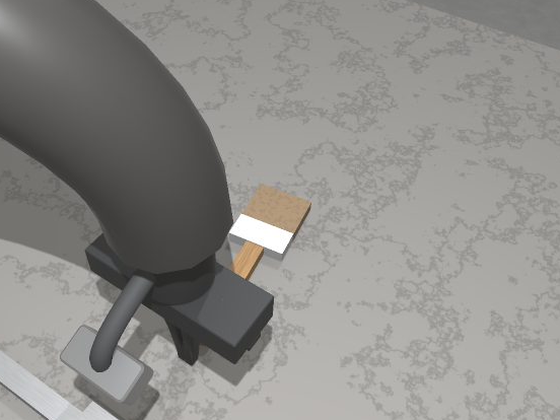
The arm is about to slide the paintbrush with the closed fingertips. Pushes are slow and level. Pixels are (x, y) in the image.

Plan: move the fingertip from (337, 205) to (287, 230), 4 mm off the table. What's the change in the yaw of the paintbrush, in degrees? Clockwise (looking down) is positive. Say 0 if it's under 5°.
-9
